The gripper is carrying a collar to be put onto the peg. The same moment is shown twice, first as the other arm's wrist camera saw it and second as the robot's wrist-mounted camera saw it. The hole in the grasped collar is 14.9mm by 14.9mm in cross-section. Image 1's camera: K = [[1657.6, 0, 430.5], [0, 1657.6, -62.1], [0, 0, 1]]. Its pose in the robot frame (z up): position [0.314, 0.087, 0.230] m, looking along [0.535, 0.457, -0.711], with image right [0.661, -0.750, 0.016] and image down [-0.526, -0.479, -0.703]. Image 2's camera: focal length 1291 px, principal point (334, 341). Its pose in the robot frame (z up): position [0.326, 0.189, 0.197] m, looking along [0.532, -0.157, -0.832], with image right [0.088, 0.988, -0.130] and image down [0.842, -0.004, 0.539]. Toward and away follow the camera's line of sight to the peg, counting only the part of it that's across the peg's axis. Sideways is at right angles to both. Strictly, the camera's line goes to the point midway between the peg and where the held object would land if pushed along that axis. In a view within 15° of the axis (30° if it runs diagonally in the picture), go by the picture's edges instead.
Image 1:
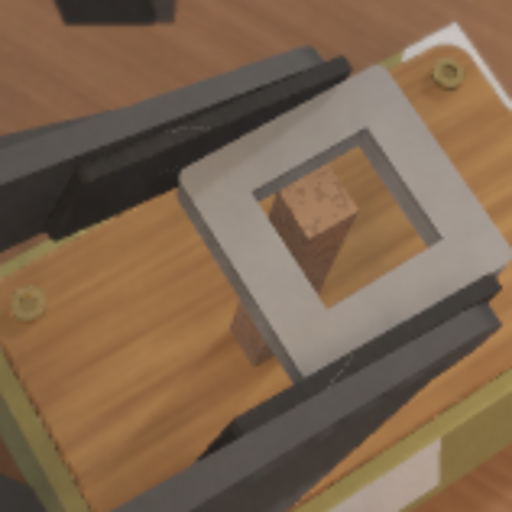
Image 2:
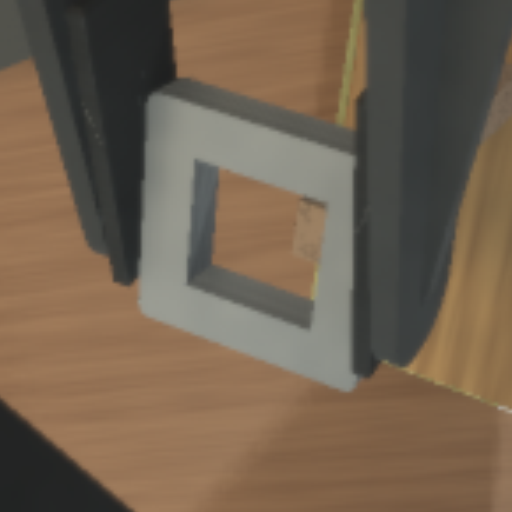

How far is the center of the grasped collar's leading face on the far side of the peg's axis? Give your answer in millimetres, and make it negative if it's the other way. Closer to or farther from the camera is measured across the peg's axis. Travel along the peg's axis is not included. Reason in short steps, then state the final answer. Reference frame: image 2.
Image 2: leading end at (278, 225), peg at (322, 237)
Image 1: leading end at (339, 233), peg at (318, 200)
Let g be the gap along the axis, d the offset away from image 2's camera, and s the offset downward in image 2
s ≈ -4.0 mm
In image 2 it looks 2.6 mm out along the axis: 0.59 g + 0.81 d + 0.02 s = 2.6
In image 1 it looks 3.5 mm across the axis (right is positive): 0.95 d - 0.3 s = 3.5
Solving: g = 1.2 mm, d = 2.4 mm
Answer: 2.4
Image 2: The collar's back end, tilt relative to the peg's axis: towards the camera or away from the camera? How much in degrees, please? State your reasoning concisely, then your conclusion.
If it were straight, the collar would be seen about 37° from end-on
It's seen about 37° from end-on
Its back end leans 37 - 37 = 0°
Answer: 0°
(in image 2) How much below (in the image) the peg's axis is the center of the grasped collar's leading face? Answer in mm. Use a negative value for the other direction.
-4.0
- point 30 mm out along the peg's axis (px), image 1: (363, 91)
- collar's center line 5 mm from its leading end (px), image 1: (346, 217)
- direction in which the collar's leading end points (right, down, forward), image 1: [-0.20, 0.49, 0.85]
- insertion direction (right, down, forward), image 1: [-0.20, 0.48, 0.85]
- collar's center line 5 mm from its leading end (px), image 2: (255, 244)
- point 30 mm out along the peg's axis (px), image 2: (170, 372)
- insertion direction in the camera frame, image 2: [0.44, -0.45, 0.78]
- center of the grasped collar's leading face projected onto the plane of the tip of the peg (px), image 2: (284, 220)
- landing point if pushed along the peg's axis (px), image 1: (337, 237)
